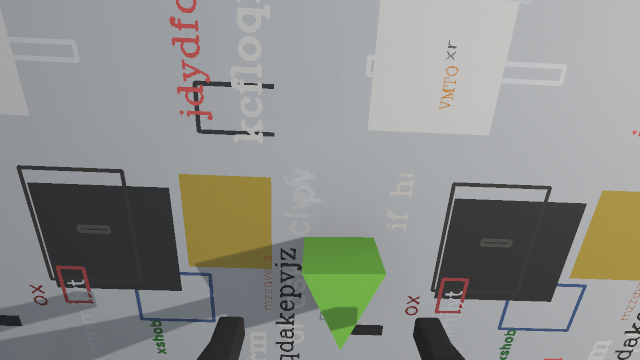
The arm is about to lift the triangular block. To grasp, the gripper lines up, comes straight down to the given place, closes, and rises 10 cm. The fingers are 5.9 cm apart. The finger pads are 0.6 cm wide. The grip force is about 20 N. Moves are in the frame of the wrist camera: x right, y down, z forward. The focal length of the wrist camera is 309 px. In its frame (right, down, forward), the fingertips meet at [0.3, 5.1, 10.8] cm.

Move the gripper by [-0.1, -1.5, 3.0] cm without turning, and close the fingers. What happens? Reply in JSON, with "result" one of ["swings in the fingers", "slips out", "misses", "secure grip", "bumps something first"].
{"result": "secure grip"}
